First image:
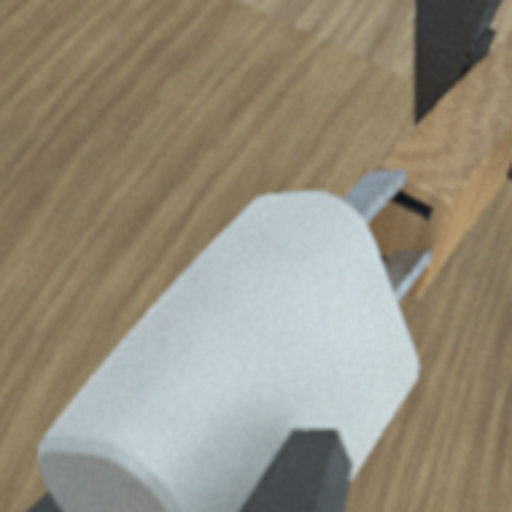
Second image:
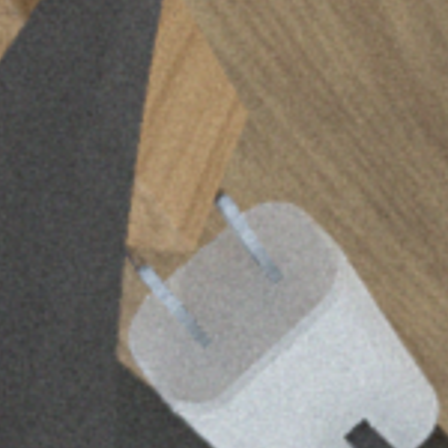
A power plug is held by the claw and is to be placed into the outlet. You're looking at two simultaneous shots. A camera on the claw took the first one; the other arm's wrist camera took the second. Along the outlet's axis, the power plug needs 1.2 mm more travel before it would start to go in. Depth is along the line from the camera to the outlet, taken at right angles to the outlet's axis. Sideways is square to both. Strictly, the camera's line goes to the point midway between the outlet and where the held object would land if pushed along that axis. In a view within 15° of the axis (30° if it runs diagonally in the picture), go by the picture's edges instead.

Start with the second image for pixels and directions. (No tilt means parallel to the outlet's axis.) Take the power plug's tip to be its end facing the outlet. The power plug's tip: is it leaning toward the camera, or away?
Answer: toward
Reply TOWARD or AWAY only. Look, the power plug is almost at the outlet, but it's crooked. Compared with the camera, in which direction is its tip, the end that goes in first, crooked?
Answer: TOWARD
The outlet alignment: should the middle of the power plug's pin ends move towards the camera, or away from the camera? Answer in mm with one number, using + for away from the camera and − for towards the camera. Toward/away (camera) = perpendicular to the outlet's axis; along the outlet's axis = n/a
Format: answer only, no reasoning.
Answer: 2.8
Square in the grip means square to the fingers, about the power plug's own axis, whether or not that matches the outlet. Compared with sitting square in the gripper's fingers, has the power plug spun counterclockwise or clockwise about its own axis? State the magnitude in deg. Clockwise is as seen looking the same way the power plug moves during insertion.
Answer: 0 degrees
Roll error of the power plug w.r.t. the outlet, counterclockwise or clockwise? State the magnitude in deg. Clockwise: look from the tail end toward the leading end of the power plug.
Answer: 35 degrees counterclockwise
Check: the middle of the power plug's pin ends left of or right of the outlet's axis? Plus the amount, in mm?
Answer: 4.0 mm left
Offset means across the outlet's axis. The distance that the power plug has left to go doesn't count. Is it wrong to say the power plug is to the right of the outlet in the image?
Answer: Yes
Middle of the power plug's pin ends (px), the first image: (401, 214)
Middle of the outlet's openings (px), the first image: (398, 235)
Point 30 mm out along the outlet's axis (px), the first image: (295, 375)
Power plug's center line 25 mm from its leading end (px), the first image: (307, 326)
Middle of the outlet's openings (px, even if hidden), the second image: (181, 177)
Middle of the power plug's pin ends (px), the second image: (170, 218)
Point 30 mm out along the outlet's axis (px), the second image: (280, 308)
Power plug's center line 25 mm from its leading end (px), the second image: (251, 324)
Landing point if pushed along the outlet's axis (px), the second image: (165, 212)
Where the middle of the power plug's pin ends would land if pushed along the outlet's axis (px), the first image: (405, 209)
